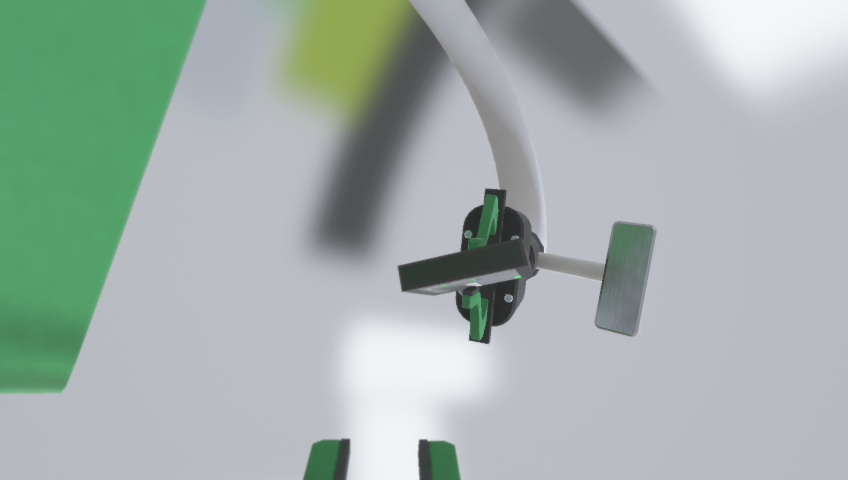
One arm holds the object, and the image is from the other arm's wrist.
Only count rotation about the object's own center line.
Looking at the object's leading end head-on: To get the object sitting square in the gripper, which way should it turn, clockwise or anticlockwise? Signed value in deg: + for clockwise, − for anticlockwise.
20
